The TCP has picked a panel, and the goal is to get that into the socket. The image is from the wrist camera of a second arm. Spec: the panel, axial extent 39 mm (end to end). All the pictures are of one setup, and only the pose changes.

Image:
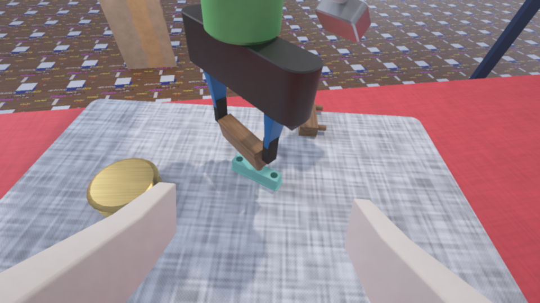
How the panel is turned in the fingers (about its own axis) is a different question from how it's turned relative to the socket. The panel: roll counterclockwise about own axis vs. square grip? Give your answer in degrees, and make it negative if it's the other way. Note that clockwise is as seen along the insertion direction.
-5
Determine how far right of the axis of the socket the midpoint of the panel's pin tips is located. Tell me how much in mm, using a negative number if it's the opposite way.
-10.7
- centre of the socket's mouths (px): [256, 166]
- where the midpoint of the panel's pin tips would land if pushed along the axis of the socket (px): [247, 161]

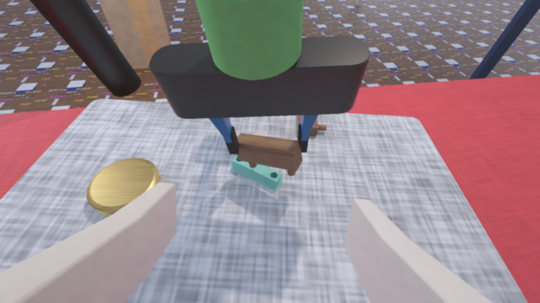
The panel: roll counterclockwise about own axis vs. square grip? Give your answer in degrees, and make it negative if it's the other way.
-25
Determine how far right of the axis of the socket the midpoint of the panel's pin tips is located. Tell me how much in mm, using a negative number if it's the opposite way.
17.7
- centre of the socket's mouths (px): [256, 166]
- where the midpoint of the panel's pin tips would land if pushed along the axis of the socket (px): [271, 177]

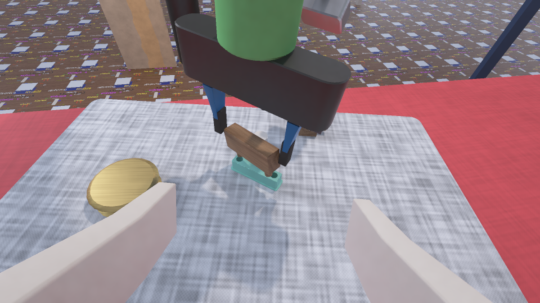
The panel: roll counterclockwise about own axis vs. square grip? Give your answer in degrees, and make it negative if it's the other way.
-15
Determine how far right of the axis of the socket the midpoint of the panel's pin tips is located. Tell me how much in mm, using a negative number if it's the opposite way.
-2.8
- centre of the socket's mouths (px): [256, 166]
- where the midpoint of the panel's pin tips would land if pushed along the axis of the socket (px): [254, 168]

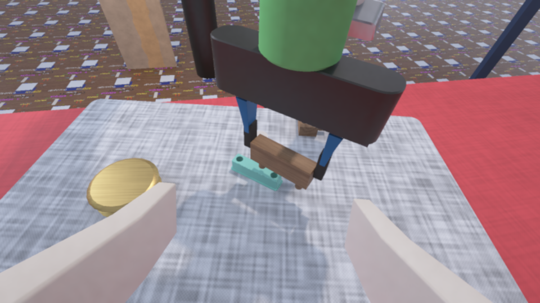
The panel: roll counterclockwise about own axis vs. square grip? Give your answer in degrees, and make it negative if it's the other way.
-4
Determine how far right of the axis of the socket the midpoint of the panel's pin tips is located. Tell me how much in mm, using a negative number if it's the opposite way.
27.6
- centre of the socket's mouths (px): [256, 166]
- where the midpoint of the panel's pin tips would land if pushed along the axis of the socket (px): [279, 180]

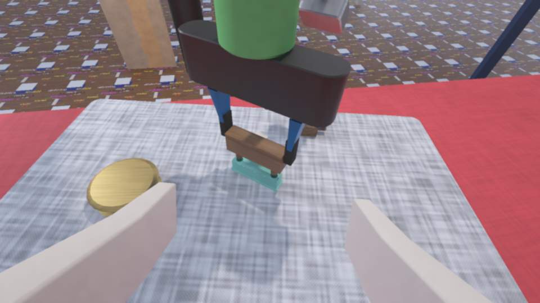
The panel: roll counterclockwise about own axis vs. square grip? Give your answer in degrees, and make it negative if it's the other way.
0
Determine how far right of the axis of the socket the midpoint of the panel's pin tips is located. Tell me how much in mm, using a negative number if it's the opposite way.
0.0
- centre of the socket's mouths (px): [256, 166]
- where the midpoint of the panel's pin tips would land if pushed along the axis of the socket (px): [256, 166]

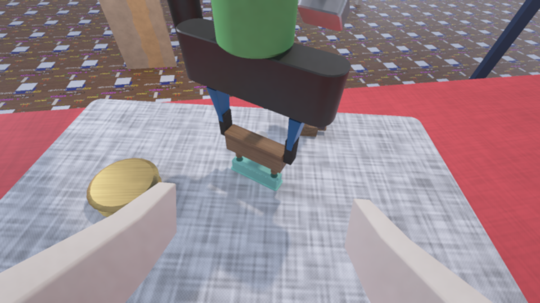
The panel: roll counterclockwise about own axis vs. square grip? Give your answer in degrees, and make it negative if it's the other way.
0
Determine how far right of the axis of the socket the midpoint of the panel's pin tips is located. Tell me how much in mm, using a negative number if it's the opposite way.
0.0
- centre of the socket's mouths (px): [256, 166]
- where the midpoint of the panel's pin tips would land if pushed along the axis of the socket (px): [256, 166]

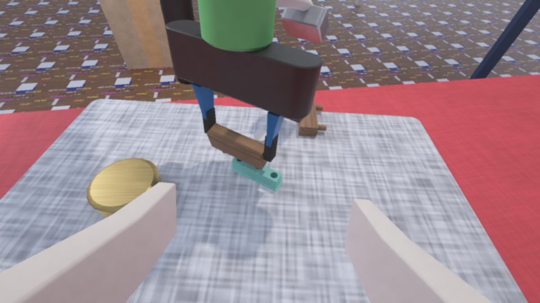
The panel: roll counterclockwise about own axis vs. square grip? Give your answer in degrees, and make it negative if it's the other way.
0
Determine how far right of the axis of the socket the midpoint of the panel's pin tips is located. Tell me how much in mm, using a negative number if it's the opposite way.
-17.4
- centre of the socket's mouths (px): [256, 166]
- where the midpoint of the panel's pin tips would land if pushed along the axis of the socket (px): [241, 159]

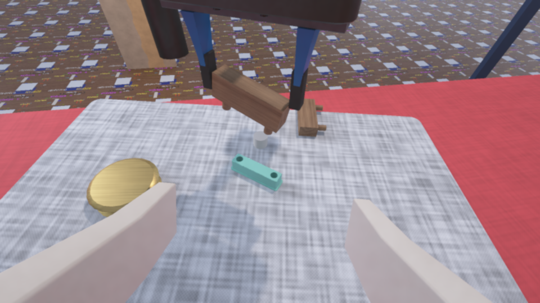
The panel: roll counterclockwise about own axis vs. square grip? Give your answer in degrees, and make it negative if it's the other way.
-8
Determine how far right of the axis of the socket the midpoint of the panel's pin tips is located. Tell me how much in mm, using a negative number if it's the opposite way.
-9.1
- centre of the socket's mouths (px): [256, 166]
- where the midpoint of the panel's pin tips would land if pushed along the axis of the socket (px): [248, 168]
